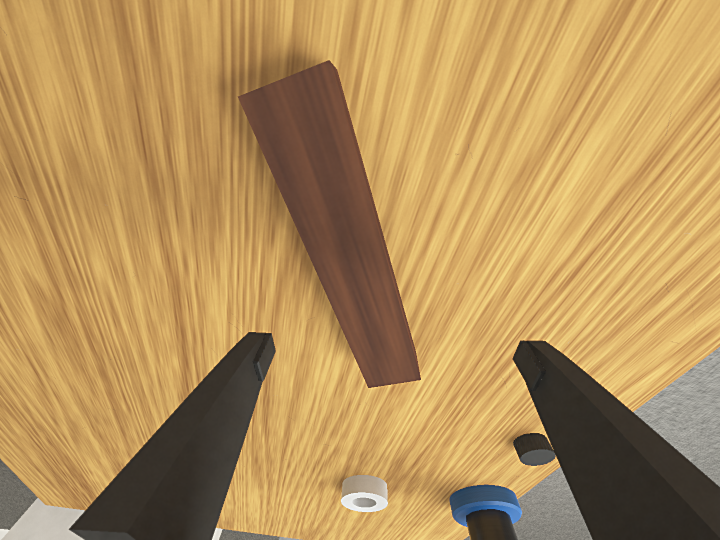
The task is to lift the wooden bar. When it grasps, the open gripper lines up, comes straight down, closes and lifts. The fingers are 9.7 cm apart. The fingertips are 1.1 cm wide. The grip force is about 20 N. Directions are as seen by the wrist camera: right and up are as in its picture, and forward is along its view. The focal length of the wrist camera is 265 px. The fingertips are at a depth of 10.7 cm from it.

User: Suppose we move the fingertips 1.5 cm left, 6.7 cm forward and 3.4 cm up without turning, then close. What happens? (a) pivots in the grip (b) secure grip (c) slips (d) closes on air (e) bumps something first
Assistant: b

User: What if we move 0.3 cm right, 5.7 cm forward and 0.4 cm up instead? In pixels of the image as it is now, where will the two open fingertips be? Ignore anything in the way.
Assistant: [308, 310] and [466, 314]

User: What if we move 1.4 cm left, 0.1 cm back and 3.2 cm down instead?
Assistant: [240, 419] and [481, 429]
